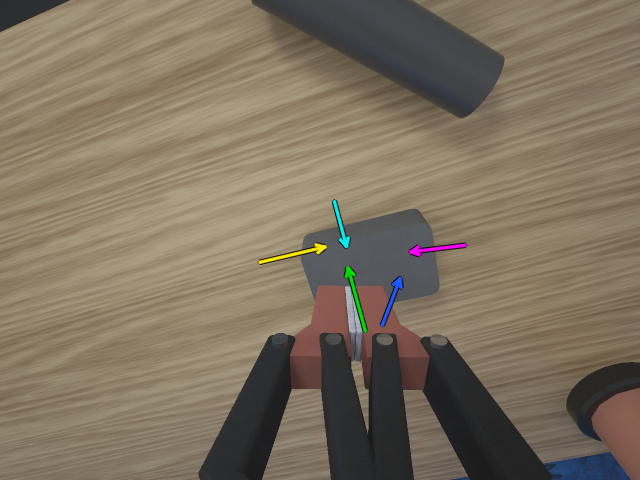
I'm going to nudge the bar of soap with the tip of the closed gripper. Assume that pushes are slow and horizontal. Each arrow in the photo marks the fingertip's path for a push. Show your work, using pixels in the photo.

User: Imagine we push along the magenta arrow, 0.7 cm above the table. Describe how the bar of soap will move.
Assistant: Center of mass: (369, 263)
Path: (465, 245) to (410, 251)
Looking along the push, its line passes 0.2 cm right of the center of mass.
That leaves almost no lever to turn it.
Answer: It slides along with almost no turn.
